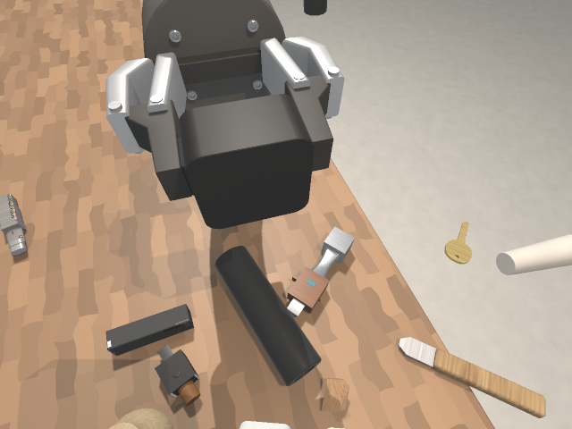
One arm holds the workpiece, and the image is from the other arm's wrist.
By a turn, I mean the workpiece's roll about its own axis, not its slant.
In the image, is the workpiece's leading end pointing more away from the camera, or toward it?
Toward
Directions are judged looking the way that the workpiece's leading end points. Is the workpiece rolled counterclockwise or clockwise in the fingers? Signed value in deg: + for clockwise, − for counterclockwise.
0
